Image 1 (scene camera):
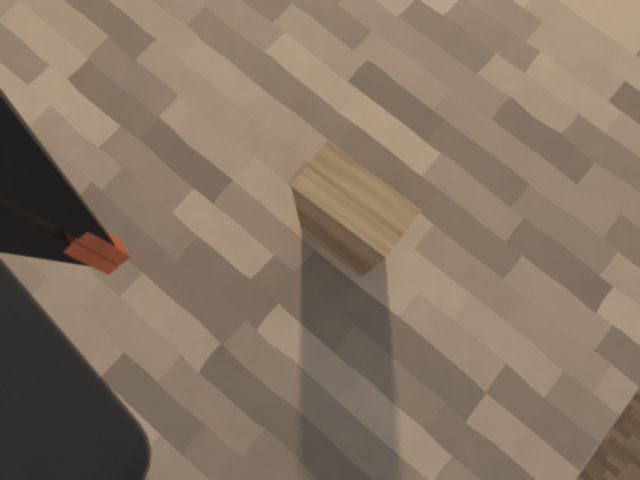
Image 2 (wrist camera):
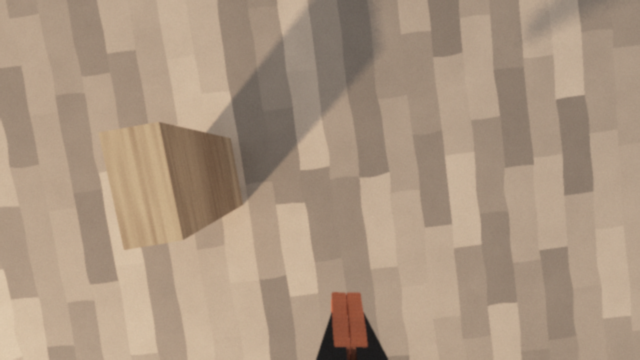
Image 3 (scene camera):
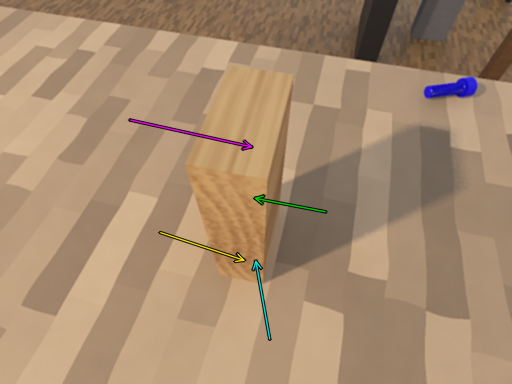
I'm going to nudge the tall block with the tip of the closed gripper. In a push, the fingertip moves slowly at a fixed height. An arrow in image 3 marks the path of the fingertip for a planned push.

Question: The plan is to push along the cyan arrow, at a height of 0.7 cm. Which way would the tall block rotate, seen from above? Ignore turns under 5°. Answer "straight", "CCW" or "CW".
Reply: straight
